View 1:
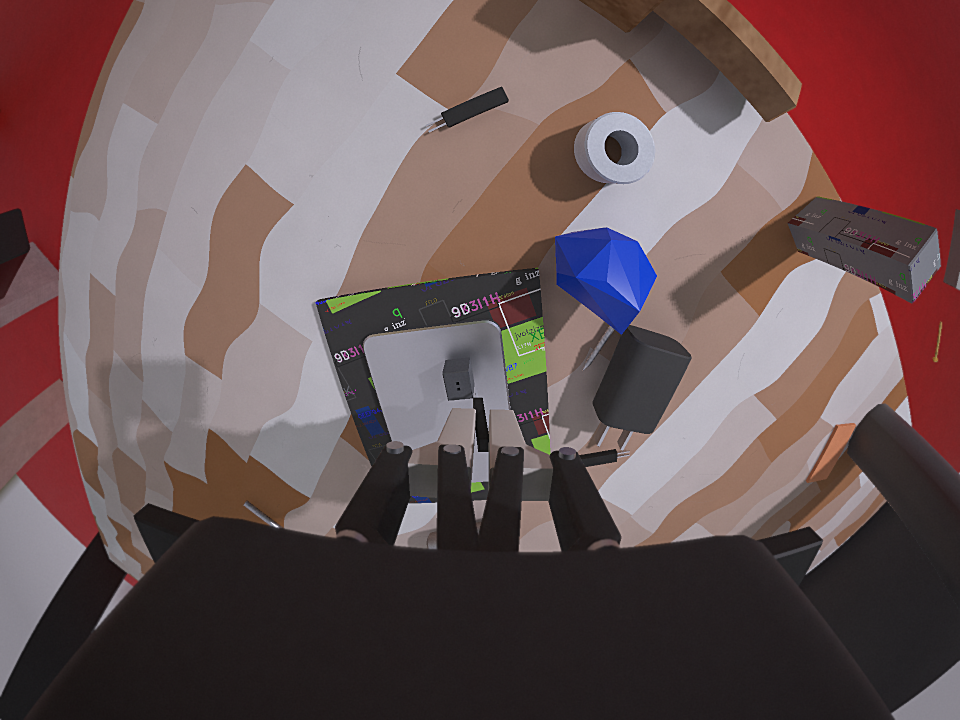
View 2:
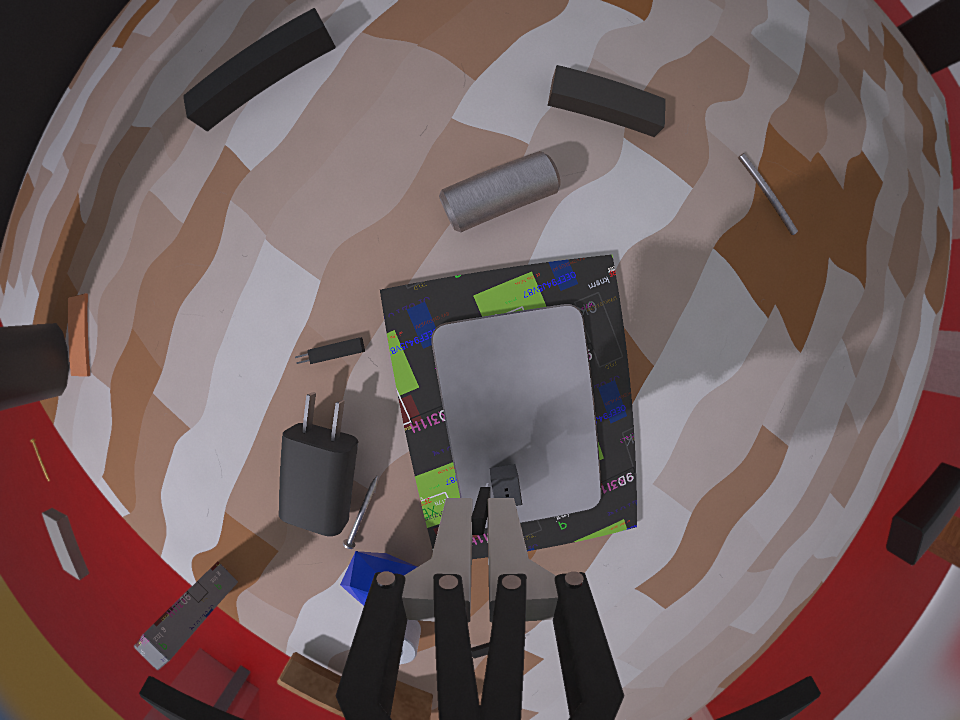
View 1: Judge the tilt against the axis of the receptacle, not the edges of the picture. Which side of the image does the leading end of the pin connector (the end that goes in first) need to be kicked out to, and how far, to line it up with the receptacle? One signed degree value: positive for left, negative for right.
-7°
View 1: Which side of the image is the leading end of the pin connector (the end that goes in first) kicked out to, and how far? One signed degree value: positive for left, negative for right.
7°
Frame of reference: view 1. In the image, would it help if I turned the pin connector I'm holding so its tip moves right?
Yes
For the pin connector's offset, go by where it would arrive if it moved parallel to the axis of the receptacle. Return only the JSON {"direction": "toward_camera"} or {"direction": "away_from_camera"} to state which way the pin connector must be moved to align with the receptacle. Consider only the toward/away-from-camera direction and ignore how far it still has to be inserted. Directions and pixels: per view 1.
{"direction": "toward_camera"}
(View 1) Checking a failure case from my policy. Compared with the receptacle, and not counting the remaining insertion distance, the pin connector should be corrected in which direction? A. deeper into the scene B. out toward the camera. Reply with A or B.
B
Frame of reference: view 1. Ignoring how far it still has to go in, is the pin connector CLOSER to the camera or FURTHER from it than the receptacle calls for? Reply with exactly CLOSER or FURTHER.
FURTHER
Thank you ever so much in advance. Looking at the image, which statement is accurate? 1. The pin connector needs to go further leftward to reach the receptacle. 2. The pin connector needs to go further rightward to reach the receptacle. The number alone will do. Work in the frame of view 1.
1
